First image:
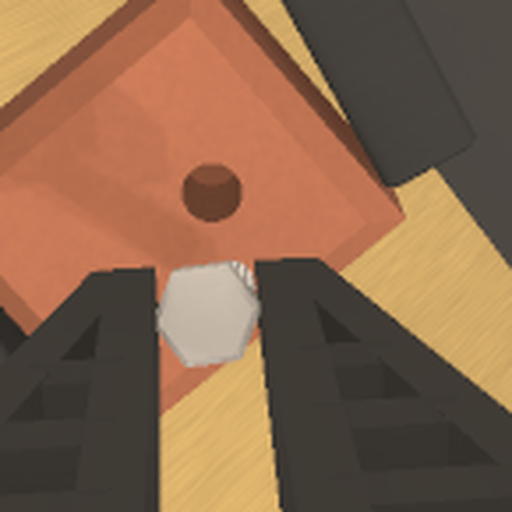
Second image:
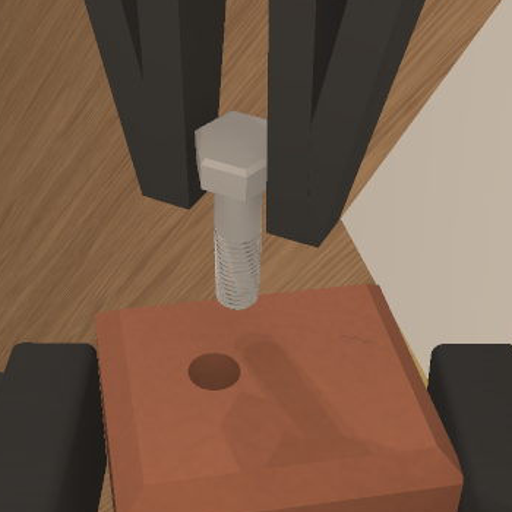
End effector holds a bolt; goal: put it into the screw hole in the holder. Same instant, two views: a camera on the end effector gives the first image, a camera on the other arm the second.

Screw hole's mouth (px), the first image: (211, 192)
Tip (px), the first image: (229, 286)
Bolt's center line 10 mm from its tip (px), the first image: (218, 300)
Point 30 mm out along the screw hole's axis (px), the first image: (213, 318)
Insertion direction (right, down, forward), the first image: [0.00, -0.20, 0.98]
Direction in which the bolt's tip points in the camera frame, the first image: [0.09, 0.00, 1.00]
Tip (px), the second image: (237, 293)
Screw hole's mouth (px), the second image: (214, 371)
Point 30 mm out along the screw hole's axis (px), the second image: (219, 62)
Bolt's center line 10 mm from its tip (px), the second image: (238, 220)
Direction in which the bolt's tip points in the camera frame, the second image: [0.00, 0.61, 0.79]
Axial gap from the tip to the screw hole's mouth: 3.9 mm
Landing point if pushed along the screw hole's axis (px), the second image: (236, 325)
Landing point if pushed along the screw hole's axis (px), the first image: (228, 270)
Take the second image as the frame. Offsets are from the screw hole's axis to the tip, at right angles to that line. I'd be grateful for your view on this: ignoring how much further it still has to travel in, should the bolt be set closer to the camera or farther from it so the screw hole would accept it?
closer
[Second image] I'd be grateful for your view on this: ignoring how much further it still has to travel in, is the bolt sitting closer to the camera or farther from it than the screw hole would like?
farther
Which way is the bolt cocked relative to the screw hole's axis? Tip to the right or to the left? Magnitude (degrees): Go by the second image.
Right, 1.1°
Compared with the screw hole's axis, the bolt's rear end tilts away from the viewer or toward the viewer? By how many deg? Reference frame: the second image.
Toward, 12.7°
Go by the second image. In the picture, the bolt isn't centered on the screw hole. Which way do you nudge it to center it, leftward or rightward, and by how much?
Leftward, 1.9 mm
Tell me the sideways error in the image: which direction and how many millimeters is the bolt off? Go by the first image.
Right, 1.1 mm
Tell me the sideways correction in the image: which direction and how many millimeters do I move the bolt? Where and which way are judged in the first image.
Left, 1.1 mm
